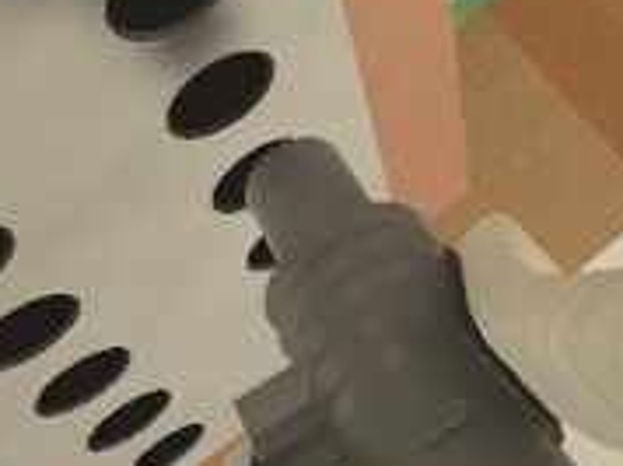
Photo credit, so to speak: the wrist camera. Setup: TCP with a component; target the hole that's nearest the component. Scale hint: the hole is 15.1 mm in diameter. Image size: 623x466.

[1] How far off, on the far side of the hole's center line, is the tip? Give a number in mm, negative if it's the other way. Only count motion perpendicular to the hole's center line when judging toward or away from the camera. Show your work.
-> Tip at [292, 176], hole at [221, 95]
Gap along the axis ≈ 12.8 mm
Pushed straight in, it lands at [245, 107]
Its miss has a component of 23.6 px farther from the camera
Scale that way ≈ 3.67 px/mm
Offset = 23.6 / 3.67 = 6.4 mm
Answer: 6.4
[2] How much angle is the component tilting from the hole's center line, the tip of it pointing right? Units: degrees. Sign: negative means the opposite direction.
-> 3
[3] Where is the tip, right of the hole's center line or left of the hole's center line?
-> Right
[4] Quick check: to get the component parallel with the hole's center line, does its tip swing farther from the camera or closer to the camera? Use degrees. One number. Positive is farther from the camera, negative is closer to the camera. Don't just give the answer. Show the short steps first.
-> If it were straight, the component would be seen about 65° from end-on
It's seen about 48° from end-on
Its rear end leans 65 - 48 = 17° closer to the camera, so its tip points farther from the camera
Answer: -17
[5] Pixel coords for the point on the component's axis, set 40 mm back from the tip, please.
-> [437, 423]
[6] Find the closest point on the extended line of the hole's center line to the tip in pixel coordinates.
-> [270, 165]
